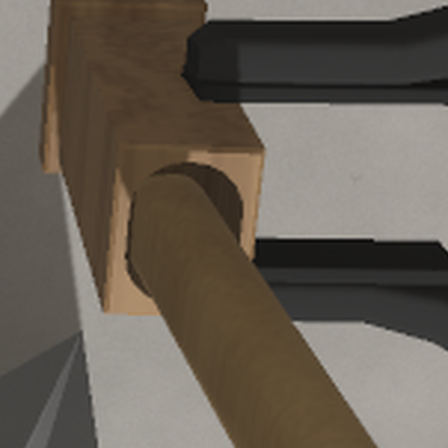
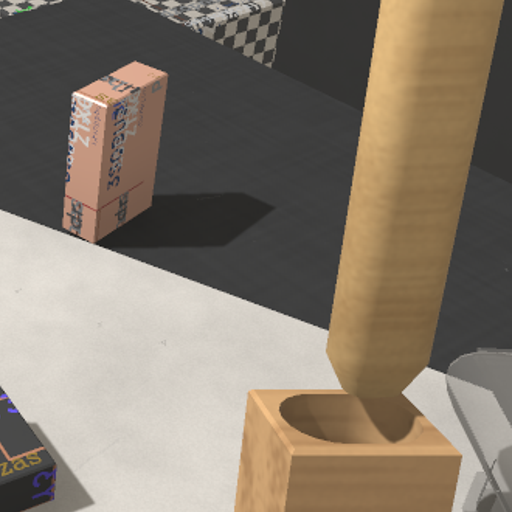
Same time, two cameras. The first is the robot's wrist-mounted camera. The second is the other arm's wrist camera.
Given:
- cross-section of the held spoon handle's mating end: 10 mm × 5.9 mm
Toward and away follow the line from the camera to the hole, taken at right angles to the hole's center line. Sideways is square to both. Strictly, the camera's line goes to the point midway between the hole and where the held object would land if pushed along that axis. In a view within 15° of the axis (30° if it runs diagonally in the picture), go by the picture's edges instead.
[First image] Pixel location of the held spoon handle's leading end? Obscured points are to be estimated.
x=155, y=206

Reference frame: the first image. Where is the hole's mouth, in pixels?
x=183, y=234

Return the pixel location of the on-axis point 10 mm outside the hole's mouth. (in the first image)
x=204, y=285

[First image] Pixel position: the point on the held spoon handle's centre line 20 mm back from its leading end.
x=225, y=322

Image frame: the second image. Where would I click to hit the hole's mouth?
x=349, y=417

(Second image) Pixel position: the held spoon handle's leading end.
x=370, y=387

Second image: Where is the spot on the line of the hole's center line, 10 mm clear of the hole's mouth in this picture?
x=363, y=328

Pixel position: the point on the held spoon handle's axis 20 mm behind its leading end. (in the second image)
x=402, y=215

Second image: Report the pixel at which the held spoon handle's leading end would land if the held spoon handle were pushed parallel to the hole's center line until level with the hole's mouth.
x=368, y=402

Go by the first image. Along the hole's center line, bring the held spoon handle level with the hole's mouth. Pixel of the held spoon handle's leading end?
x=151, y=198

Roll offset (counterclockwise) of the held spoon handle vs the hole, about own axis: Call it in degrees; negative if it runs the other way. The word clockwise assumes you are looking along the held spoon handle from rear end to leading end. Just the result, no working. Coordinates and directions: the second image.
0.0

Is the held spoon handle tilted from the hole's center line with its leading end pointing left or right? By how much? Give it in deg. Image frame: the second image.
1.0° left

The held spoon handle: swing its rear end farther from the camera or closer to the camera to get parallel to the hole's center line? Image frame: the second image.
Farther

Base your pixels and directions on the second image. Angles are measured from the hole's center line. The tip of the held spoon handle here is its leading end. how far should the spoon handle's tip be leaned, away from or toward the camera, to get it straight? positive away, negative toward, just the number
-6.8°

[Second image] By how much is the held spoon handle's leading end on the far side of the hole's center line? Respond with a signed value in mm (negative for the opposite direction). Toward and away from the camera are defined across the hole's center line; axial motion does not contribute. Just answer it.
4

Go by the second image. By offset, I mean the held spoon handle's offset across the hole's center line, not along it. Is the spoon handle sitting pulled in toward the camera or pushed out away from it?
Pushed out away from the camera, 4 mm.
